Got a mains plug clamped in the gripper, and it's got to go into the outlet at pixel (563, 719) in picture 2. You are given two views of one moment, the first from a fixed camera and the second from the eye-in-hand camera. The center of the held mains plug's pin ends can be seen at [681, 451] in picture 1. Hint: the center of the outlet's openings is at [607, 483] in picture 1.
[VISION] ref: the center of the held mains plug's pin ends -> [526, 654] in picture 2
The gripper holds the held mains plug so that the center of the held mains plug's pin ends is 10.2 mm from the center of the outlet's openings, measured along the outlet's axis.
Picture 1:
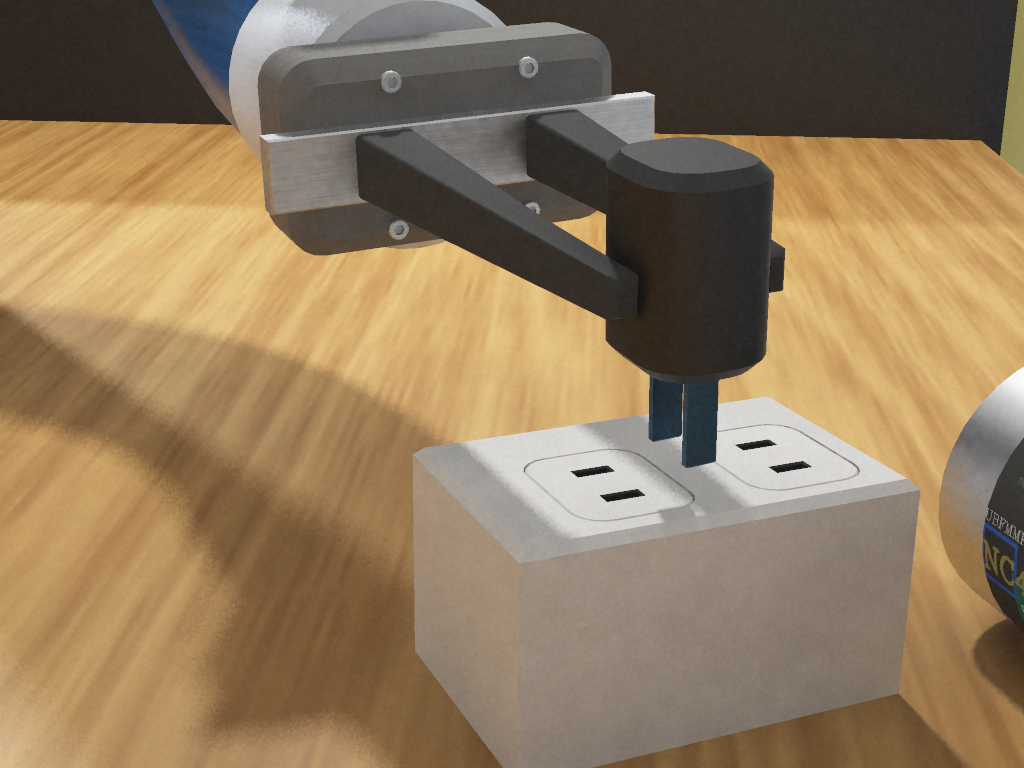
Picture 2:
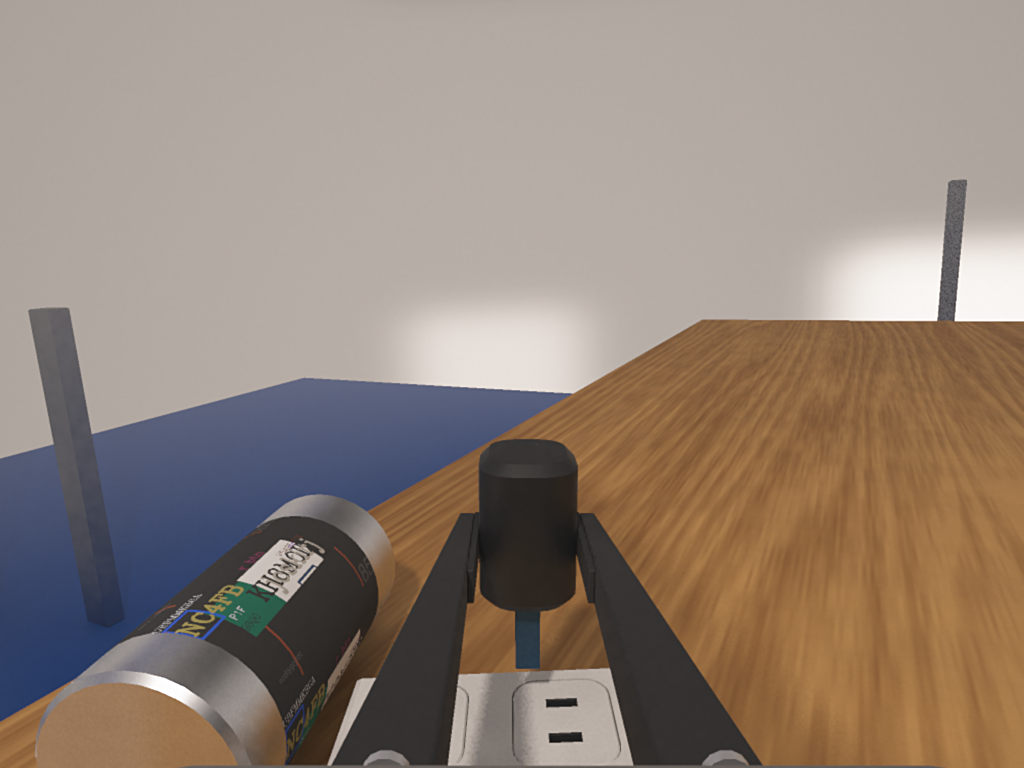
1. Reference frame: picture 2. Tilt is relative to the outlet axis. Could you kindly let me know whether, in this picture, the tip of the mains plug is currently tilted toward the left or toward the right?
The tip is tilted toward the left.

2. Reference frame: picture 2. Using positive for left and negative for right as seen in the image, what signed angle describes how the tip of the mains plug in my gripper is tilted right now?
3°

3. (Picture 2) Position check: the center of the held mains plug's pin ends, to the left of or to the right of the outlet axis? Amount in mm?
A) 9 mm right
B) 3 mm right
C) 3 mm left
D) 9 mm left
D

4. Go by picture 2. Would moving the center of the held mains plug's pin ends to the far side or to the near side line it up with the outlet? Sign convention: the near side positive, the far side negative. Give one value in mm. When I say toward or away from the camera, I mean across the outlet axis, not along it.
+13

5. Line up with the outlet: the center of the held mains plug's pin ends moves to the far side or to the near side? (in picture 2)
Near side

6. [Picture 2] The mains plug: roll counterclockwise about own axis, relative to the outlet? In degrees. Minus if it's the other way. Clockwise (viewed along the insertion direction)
0

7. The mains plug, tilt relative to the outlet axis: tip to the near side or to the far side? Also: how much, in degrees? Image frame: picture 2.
Near side, 2 degrees
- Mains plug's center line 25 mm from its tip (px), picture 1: [684, 324]
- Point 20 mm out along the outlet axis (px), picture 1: [610, 385]
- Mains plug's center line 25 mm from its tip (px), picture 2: [527, 566]
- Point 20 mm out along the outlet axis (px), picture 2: [561, 648]
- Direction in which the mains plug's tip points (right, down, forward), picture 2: [0.00, 0.99, 0.17]
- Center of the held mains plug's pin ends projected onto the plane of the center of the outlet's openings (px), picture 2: [528, 687]
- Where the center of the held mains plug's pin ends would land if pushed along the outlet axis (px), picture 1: [679, 501]

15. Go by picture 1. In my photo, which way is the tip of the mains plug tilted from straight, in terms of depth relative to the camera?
Away from the camera

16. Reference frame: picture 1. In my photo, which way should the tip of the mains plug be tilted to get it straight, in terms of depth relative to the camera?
Toward the camera
